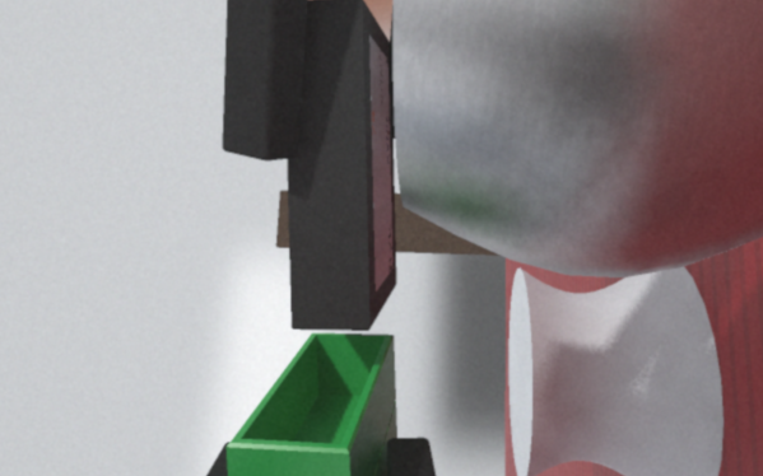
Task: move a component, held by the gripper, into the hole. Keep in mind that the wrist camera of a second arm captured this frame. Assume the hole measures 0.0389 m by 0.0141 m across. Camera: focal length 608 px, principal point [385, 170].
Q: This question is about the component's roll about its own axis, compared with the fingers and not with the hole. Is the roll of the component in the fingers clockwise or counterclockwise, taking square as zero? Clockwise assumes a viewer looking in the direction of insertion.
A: Counterclockwise
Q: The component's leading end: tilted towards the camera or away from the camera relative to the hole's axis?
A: Towards
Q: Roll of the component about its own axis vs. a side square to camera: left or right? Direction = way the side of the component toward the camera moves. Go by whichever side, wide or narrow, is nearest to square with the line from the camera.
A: Left
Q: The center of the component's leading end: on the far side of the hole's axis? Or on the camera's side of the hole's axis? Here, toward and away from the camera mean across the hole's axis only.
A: Far side
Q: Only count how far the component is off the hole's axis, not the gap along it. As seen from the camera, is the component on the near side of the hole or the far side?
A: far
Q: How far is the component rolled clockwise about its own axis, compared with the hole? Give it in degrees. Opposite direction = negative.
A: -1.4
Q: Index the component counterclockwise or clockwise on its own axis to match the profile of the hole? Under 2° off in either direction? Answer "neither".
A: neither
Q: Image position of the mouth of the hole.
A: [325, 378]
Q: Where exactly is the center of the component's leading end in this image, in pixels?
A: [352, 304]
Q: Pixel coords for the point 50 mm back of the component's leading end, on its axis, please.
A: [345, 47]
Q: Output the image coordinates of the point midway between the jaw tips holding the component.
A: [346, 145]
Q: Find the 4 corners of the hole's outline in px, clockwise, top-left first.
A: [316, 334], [385, 336], [340, 444], [240, 438]
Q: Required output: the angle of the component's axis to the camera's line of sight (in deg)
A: 77.4°
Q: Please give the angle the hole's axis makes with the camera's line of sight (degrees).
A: 65.7°
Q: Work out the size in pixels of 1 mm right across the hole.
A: 6.0
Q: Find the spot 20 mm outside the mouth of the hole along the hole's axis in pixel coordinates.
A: [320, 261]
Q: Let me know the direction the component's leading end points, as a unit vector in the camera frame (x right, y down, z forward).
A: [0.02, 1.00, 0.00]
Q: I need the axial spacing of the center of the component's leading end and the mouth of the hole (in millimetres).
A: 6.8 mm
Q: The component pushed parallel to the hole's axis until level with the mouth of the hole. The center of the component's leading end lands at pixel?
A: [353, 338]
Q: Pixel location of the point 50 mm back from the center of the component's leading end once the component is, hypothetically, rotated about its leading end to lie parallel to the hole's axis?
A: [341, 44]
